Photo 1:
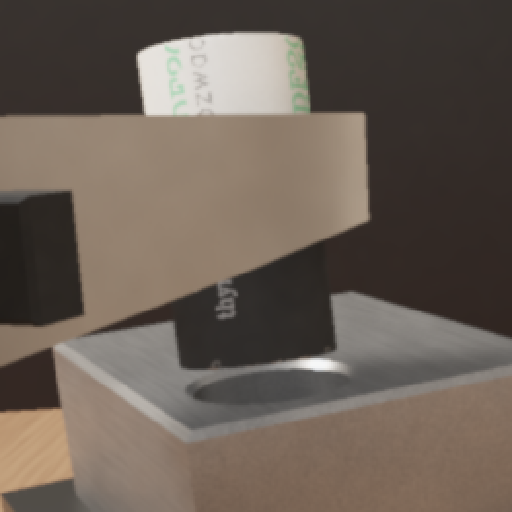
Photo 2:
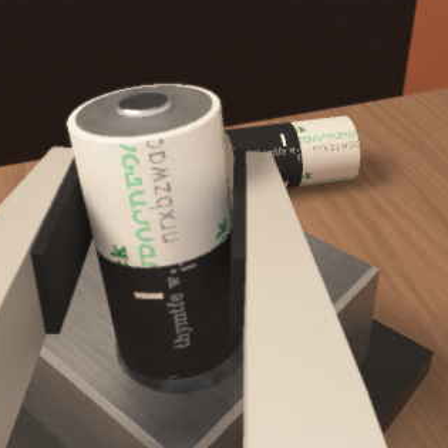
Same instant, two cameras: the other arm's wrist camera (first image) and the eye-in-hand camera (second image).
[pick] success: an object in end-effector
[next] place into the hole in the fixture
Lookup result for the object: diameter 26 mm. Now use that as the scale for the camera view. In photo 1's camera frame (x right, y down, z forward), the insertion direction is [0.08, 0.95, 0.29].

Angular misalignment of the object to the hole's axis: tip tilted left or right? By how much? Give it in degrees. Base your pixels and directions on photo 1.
Right, 1 degree
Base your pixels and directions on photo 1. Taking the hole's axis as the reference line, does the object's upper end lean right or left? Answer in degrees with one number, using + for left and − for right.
1
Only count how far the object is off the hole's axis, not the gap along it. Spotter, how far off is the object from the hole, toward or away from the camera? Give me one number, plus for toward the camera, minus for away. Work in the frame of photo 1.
+3 mm
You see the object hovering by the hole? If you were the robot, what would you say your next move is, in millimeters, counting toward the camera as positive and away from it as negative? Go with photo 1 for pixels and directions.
-3 mm
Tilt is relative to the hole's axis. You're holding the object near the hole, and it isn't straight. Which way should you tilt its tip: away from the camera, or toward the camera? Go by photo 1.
away
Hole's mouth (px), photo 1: [271, 381]
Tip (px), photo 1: [259, 359]
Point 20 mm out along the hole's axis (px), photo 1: [258, 263]
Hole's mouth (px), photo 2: [184, 336]
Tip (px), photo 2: [181, 334]
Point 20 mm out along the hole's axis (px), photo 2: [178, 267]
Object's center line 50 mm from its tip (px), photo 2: [144, 108]
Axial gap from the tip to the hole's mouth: 5 mm
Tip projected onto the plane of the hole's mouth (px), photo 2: [182, 349]
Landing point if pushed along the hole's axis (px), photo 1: [262, 386]
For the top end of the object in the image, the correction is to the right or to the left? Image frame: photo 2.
right
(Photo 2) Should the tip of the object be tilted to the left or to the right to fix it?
The tip should be tilted to the left.
